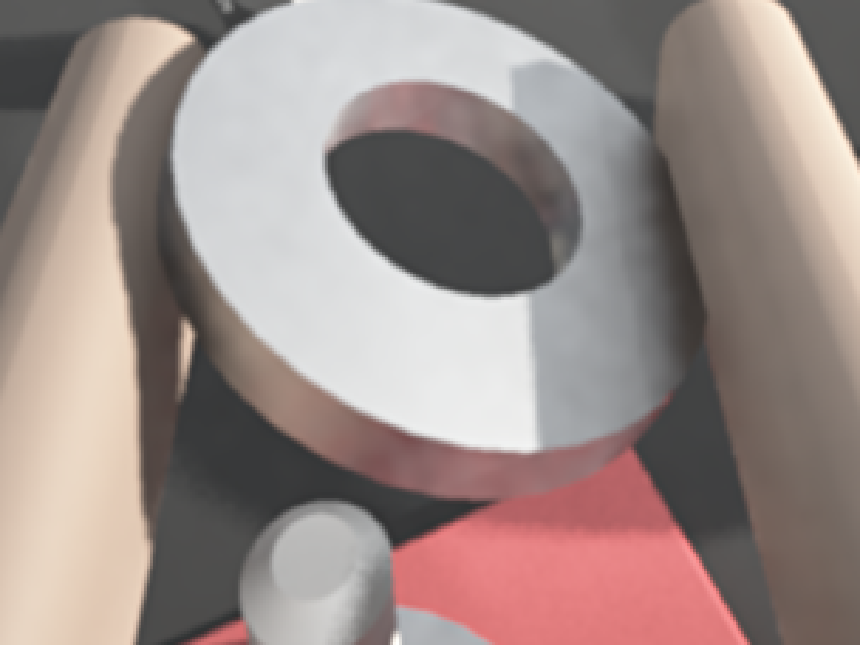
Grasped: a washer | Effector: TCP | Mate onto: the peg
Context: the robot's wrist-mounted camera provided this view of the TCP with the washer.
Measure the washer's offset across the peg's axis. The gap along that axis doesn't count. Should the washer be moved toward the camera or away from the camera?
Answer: toward the camera

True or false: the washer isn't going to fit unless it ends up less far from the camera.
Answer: True

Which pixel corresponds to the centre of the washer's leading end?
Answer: (430, 229)

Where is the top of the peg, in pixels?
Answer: (314, 556)

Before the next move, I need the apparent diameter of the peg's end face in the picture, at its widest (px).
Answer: 93 px

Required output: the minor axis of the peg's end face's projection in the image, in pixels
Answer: 80 px

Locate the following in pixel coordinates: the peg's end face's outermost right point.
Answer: (357, 548)

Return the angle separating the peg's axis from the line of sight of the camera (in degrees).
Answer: 31°

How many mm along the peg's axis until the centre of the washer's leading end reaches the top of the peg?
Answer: 11.0 mm

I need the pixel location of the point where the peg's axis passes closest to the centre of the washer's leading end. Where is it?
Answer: (298, 425)

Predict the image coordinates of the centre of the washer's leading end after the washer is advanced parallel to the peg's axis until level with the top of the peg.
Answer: (435, 353)
